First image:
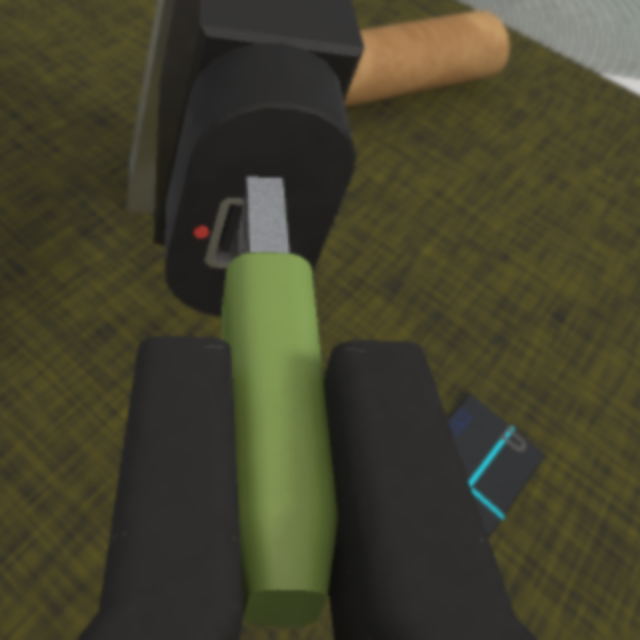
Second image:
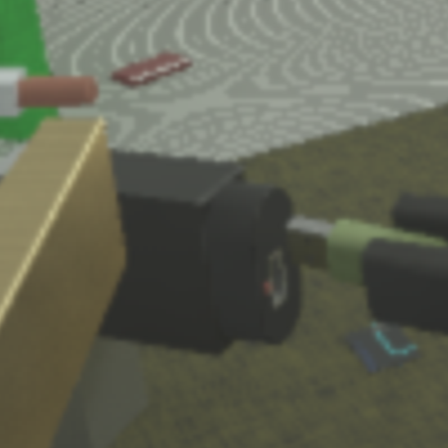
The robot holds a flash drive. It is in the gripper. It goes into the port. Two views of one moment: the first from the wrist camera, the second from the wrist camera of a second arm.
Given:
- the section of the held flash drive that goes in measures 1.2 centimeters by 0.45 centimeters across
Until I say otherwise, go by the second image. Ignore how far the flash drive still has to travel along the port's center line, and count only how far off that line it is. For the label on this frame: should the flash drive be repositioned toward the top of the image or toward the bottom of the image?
Bottom
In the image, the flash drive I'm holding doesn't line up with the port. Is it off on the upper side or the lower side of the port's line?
upper
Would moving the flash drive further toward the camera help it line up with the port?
No
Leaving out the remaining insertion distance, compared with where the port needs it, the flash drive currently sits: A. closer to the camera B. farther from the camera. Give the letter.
A
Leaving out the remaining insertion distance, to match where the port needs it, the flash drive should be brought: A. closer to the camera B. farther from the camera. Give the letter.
B
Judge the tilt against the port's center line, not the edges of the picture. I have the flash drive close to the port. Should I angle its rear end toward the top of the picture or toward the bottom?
Top
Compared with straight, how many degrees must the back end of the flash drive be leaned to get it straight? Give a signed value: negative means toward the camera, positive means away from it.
-2°
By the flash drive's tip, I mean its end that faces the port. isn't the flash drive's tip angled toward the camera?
yes
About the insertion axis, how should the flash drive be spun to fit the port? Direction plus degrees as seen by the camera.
CW 8°
